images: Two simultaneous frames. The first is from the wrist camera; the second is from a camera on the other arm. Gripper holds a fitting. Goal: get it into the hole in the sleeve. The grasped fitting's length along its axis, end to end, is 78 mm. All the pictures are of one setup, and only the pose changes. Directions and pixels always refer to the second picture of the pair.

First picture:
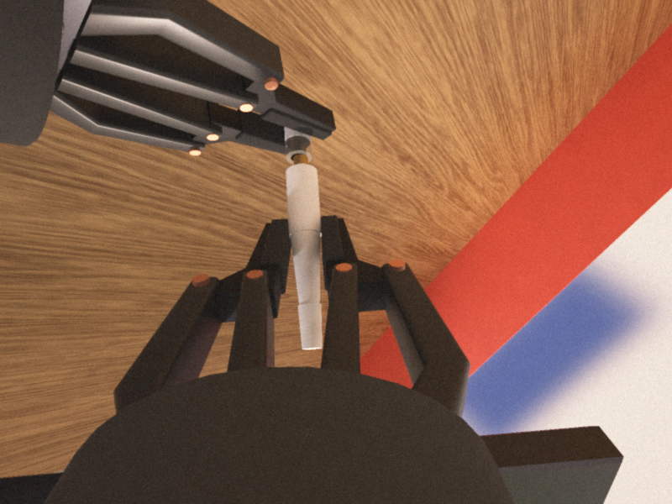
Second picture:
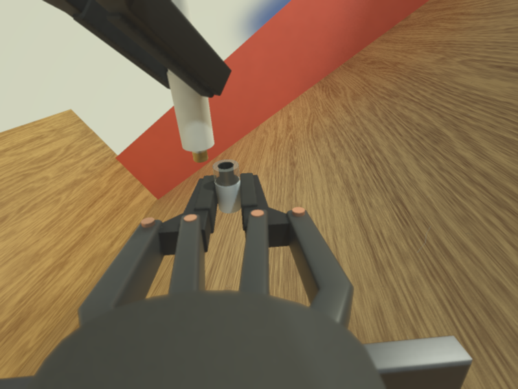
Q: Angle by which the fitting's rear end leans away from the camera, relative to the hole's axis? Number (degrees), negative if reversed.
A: 0

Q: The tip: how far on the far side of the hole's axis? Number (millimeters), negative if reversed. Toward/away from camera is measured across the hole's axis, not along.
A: -6.6

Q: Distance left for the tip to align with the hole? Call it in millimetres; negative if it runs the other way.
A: -10.3

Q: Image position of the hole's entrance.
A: (225, 165)

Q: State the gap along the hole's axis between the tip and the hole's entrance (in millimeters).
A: 7.8 mm

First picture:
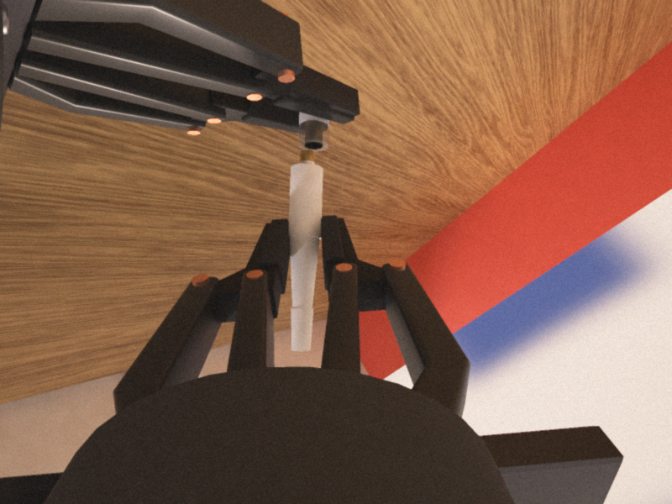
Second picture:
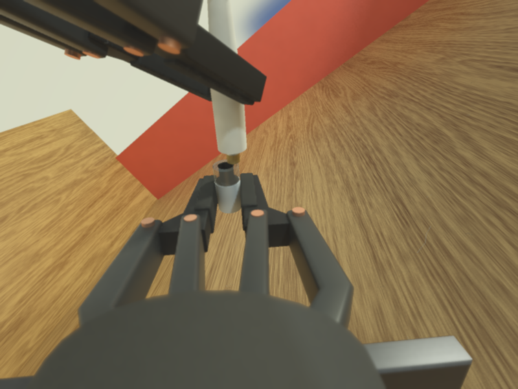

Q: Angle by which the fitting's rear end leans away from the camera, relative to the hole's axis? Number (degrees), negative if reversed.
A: 0

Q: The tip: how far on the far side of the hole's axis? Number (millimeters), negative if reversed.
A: 0.1

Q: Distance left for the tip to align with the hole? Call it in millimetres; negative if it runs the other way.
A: 3.9

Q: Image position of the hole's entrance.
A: (225, 165)

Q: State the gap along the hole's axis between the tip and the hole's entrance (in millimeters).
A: 1.7 mm

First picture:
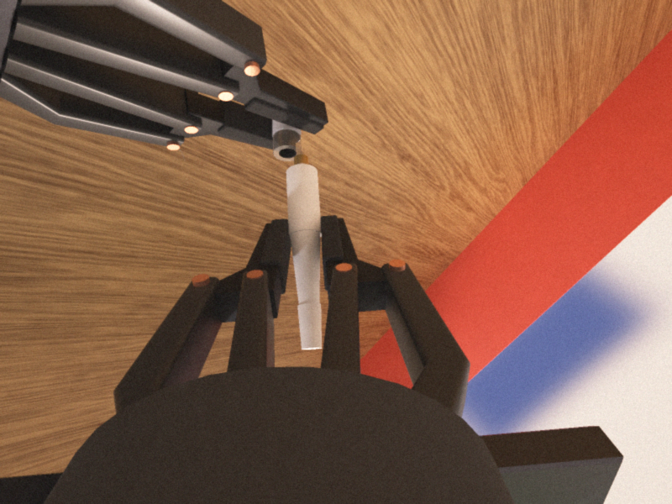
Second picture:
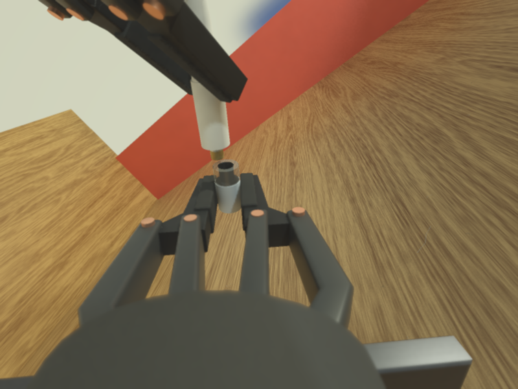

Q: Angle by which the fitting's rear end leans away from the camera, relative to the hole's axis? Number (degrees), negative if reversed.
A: 0

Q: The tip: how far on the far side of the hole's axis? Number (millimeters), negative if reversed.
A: 4.4

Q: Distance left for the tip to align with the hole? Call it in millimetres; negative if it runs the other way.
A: -3.2

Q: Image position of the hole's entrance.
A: (225, 165)

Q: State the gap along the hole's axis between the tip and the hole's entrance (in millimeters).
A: 2.2 mm

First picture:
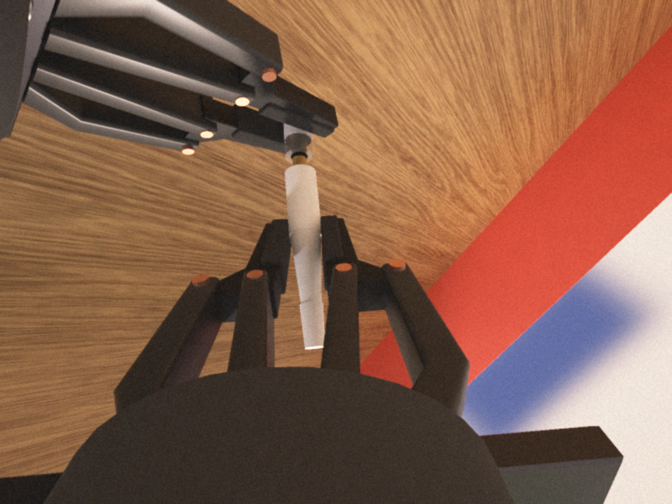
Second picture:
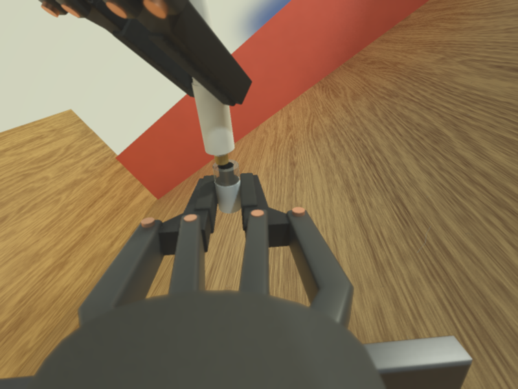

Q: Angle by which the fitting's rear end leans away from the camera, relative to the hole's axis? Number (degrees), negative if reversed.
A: 0

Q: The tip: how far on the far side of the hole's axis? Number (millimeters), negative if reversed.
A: -1.2

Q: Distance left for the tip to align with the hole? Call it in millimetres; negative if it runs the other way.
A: -1.3

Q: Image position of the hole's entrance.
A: (225, 165)

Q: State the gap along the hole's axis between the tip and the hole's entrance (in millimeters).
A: 2.6 mm

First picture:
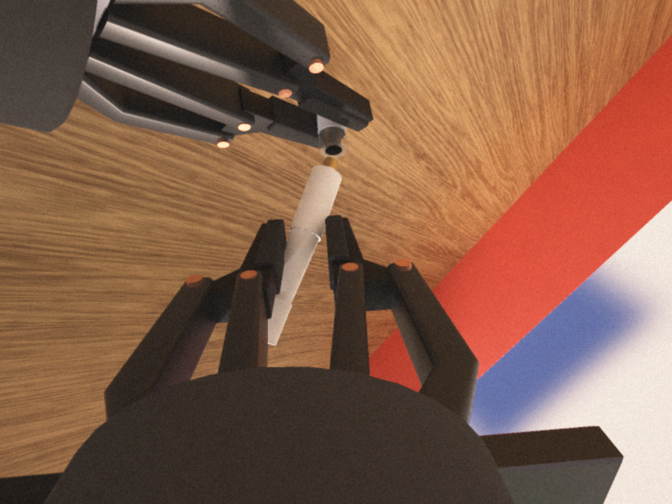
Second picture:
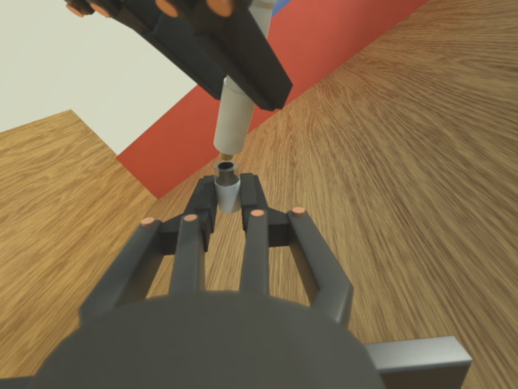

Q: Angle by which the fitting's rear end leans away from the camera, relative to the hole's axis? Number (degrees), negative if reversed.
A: -17

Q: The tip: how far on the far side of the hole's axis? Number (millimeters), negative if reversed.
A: -1.1

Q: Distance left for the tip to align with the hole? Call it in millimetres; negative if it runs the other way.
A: 0.7

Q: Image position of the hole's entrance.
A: (225, 165)

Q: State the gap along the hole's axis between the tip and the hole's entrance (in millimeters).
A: 5.1 mm
